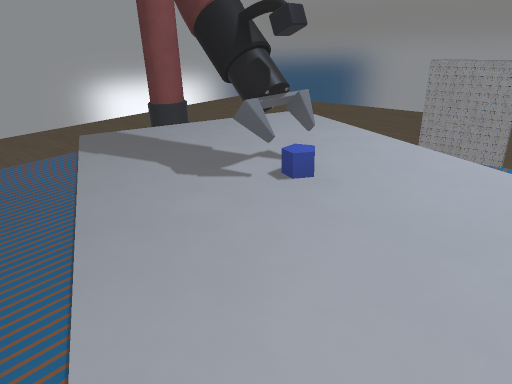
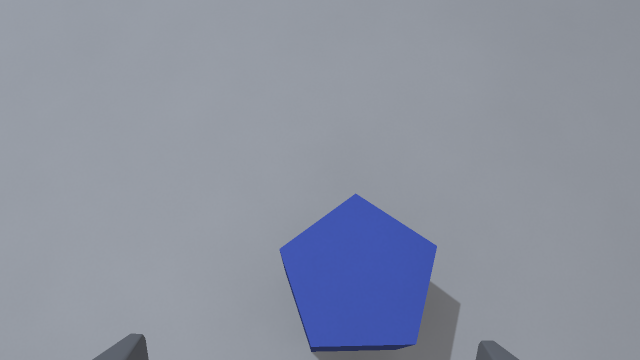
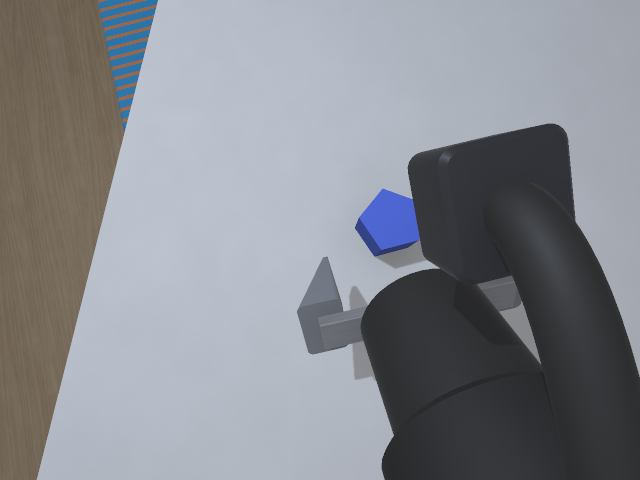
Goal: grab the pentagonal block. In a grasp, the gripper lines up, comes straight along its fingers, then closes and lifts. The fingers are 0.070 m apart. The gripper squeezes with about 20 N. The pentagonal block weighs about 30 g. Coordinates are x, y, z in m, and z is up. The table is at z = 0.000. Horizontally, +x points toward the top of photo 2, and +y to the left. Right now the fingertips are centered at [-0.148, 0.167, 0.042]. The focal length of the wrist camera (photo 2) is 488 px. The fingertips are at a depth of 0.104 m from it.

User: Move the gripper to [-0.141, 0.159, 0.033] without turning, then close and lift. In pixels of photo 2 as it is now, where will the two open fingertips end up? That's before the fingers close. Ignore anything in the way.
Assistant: [196, 323] and [491, 329]

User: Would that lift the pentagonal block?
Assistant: No.

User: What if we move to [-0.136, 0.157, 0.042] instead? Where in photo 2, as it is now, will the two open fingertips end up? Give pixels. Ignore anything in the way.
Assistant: [202, 295] and [514, 301]
